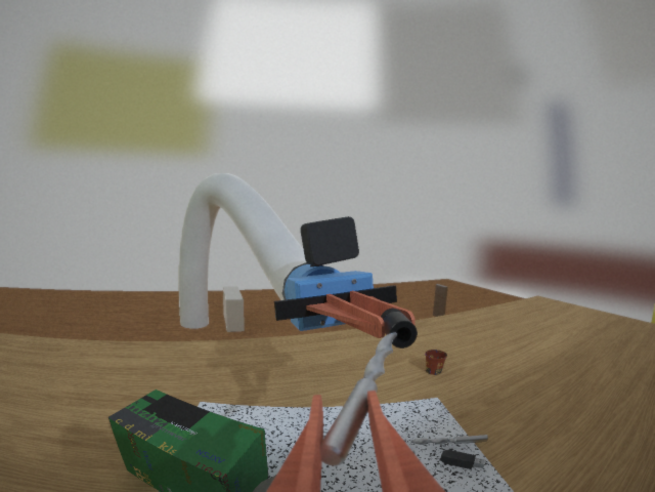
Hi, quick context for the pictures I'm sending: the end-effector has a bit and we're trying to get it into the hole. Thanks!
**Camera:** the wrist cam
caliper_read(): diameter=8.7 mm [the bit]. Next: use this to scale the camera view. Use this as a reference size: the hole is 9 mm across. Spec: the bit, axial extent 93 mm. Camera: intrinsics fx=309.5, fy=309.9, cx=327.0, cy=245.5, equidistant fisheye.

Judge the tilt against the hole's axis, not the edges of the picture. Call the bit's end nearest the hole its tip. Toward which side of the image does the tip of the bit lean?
Right

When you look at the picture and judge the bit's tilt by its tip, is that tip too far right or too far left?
The tip is too far right.

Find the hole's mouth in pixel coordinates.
(403, 334)

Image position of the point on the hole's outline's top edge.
(403, 327)

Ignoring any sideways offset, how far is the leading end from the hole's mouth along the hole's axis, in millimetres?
2 mm

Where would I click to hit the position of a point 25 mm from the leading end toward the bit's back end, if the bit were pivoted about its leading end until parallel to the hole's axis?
(400, 352)

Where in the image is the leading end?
(390, 337)

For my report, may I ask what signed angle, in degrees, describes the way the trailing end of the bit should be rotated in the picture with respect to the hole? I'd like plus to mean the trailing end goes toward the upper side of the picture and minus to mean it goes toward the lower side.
+6°

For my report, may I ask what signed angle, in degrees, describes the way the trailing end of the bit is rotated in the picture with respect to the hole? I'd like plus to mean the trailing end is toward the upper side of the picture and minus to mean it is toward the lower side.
-6°

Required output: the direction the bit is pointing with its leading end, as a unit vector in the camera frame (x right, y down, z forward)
[0.36, -0.11, 0.93]

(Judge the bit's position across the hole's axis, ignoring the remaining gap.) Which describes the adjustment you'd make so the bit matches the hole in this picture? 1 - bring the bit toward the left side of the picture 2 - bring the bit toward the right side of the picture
2

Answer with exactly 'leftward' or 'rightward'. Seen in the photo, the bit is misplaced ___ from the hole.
leftward

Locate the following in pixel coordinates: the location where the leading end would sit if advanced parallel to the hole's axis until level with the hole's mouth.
(390, 336)

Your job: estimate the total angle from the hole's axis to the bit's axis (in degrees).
21
